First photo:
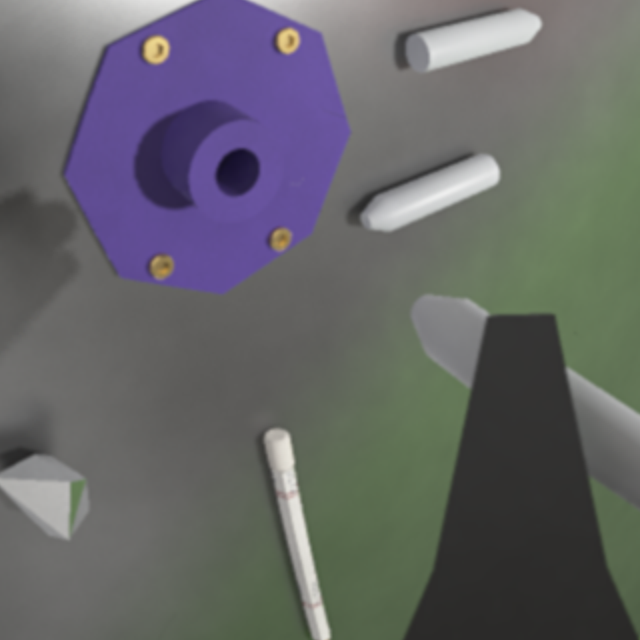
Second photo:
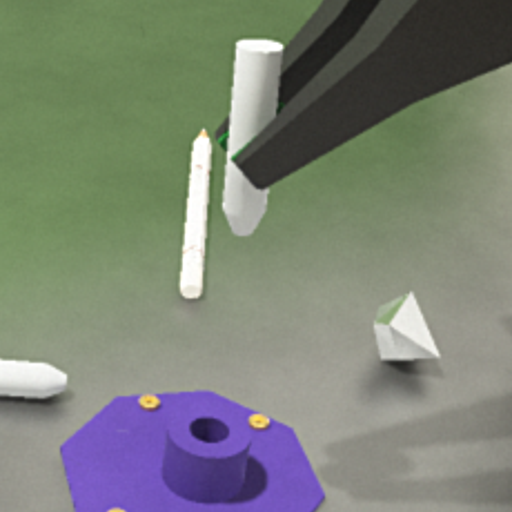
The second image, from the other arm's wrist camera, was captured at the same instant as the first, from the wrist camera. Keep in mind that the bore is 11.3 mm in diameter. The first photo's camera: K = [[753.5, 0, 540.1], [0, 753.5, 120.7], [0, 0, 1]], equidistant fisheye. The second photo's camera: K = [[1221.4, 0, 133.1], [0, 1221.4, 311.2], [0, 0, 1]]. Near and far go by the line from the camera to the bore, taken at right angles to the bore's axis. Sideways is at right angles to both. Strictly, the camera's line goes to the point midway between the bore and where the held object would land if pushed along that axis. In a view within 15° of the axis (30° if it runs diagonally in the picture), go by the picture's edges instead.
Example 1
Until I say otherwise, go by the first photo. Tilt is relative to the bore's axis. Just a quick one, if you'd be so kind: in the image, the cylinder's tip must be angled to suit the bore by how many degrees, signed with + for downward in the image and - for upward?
+3°
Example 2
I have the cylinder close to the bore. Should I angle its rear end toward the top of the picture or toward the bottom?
Top
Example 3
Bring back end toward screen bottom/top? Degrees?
Toward screen top, 3°
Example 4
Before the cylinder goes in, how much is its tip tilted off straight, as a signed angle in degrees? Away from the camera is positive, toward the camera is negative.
-7°
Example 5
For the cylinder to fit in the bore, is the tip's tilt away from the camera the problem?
No
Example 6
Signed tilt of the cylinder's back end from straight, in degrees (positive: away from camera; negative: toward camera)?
+7°
